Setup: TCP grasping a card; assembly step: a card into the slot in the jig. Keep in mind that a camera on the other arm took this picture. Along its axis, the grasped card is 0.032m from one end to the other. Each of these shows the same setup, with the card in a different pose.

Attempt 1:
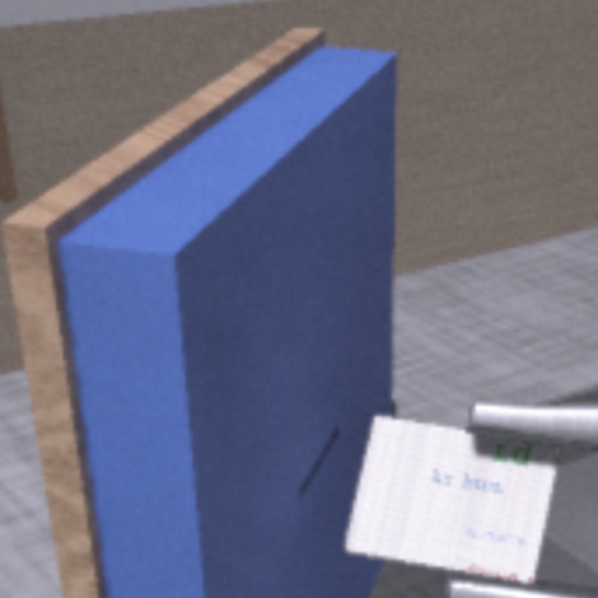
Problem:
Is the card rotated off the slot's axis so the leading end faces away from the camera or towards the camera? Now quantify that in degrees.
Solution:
0°
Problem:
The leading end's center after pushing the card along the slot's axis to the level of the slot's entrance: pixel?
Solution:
[315, 477]
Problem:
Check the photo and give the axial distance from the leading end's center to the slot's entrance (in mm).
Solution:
8.0 mm

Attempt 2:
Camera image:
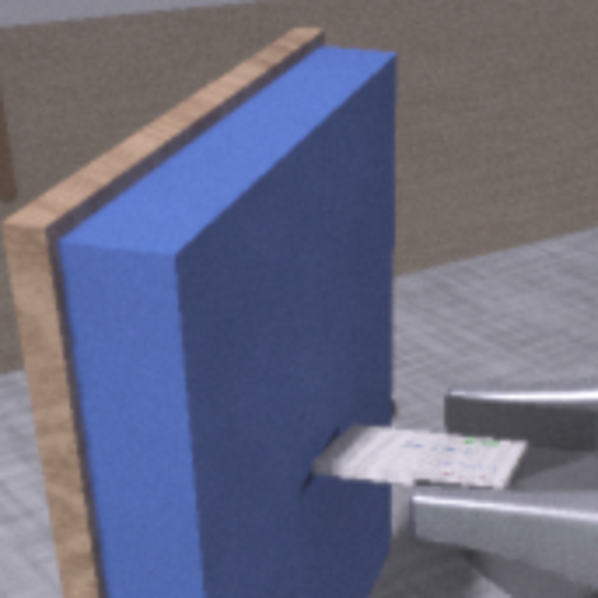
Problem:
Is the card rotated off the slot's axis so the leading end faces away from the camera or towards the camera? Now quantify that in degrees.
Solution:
Away, 1°
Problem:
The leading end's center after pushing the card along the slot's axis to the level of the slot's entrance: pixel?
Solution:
[325, 446]
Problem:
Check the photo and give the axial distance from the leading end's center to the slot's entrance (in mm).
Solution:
1.4 mm
